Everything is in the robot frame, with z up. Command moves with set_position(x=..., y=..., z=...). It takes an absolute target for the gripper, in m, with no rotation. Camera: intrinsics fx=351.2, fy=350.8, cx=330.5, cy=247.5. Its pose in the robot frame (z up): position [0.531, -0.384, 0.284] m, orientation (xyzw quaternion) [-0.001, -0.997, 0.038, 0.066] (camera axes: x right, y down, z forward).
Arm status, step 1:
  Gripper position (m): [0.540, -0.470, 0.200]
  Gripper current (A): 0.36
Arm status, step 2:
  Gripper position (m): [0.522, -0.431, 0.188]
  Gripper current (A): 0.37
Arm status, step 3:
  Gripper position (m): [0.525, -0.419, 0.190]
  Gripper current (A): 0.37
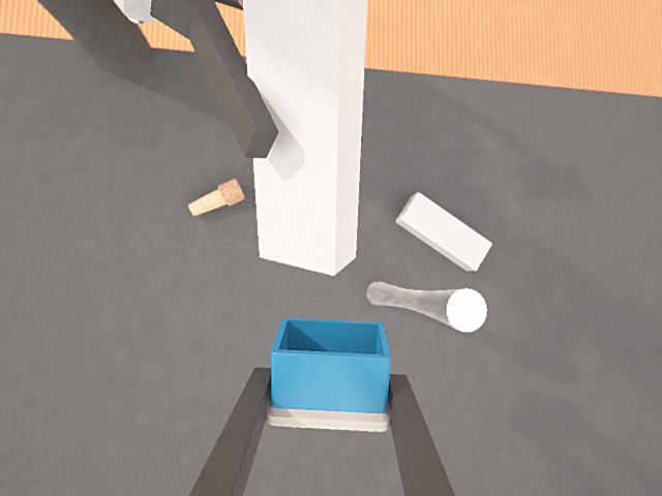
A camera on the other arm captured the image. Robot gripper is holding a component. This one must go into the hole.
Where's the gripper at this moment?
[0.525, -0.419, 0.190]
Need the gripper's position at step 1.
[0.540, -0.470, 0.200]
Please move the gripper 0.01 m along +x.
set_position(x=0.535, y=-0.419, z=0.190)
